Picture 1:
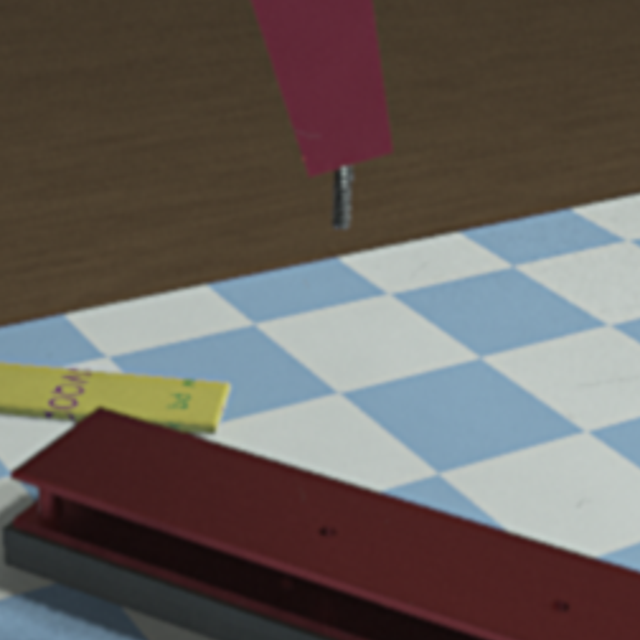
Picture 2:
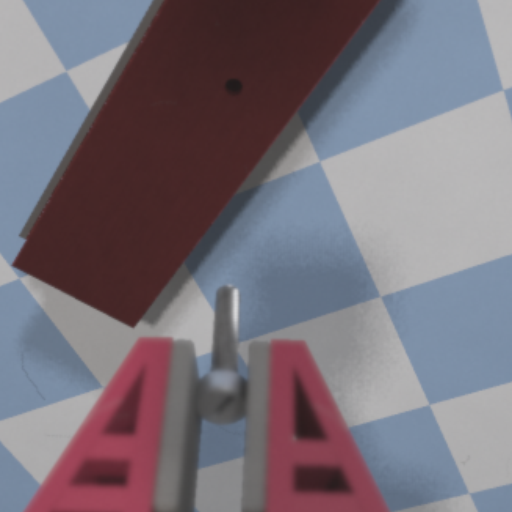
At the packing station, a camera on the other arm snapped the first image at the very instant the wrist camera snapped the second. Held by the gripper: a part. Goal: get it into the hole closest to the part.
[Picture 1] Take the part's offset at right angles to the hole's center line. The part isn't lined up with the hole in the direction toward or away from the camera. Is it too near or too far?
Too near

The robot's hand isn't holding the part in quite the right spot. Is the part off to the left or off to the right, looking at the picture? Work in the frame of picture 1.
It's off to the left.

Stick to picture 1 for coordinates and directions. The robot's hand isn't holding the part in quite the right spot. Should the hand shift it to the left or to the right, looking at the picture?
It should shift it to the right.
